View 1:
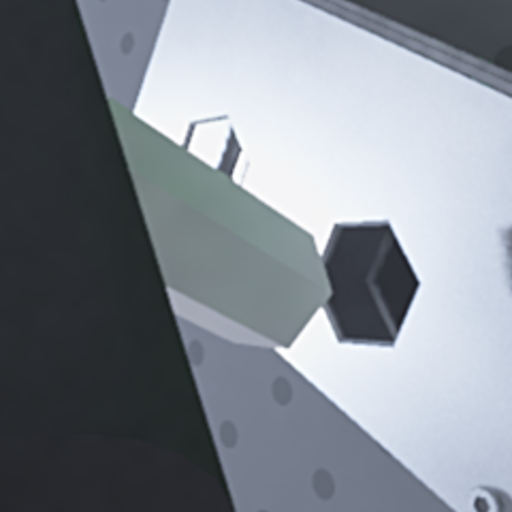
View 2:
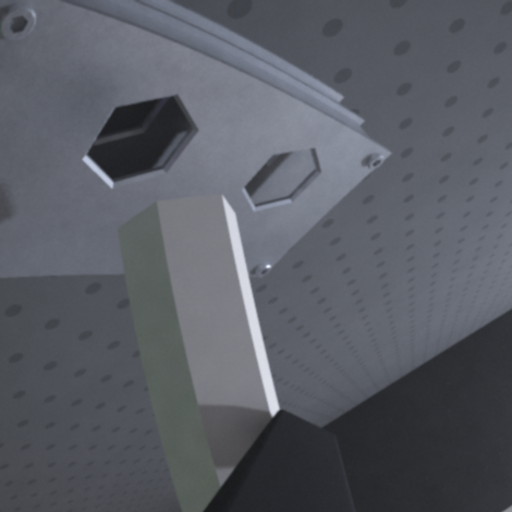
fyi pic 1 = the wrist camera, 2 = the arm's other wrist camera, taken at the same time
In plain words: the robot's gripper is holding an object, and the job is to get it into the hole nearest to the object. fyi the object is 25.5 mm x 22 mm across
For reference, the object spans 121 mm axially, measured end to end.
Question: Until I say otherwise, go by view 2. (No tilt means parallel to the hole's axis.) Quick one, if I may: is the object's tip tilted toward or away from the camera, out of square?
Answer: Toward
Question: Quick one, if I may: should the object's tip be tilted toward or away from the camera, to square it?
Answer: Away
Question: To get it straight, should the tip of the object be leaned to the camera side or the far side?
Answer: Lean it 14.3° to the far side.
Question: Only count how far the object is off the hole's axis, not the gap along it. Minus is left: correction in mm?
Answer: 1 mm
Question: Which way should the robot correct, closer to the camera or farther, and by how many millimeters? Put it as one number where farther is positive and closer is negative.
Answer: +1 mm
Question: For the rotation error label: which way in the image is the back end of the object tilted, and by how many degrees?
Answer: Left, 16.7°
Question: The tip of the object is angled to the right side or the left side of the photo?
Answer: It is angled to the right side.
